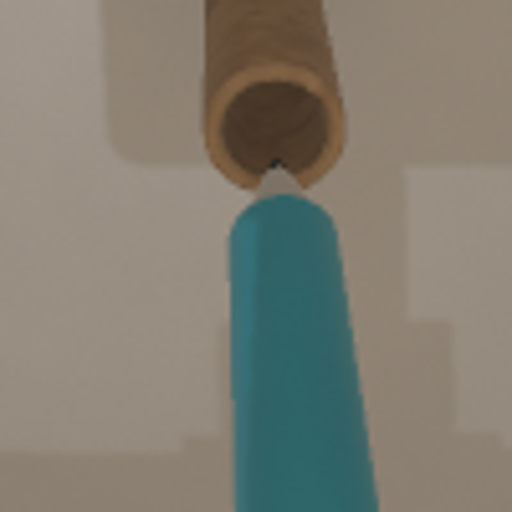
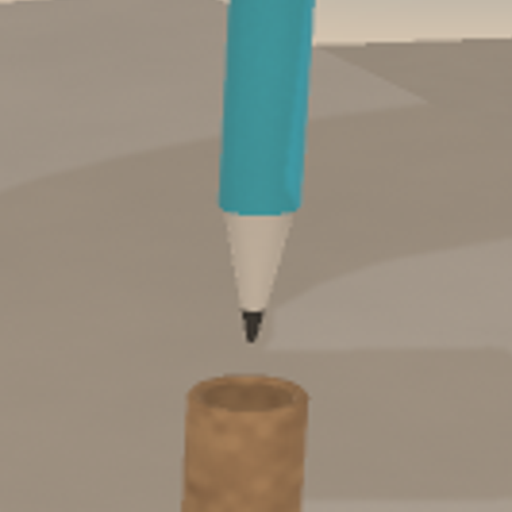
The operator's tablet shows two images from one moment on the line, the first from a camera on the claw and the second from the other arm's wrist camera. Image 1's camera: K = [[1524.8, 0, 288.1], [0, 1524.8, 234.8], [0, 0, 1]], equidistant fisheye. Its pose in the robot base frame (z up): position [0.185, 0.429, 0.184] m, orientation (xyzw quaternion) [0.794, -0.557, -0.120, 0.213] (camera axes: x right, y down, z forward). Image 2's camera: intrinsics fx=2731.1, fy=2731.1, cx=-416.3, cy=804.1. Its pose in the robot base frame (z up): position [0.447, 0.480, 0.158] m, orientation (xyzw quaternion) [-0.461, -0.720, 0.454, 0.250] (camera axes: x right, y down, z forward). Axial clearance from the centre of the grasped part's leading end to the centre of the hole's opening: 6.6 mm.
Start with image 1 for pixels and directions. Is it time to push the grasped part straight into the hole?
Yes. It's lined up and straight, so guide it straight in.
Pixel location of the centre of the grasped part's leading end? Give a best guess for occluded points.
(276, 162)
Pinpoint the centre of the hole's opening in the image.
(275, 132)
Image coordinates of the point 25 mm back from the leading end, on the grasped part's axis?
(287, 290)
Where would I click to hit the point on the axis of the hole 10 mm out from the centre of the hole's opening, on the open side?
(279, 175)
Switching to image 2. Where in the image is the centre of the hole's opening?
(247, 393)
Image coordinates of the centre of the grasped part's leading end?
(251, 340)
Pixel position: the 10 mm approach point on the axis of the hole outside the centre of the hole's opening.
(251, 314)
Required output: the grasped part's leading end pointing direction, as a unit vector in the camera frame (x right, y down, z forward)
[0.06, 0.88, 0.46]
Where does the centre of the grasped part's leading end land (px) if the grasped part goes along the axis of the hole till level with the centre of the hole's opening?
(248, 392)
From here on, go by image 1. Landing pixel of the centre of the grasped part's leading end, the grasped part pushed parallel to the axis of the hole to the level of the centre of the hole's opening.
(273, 134)
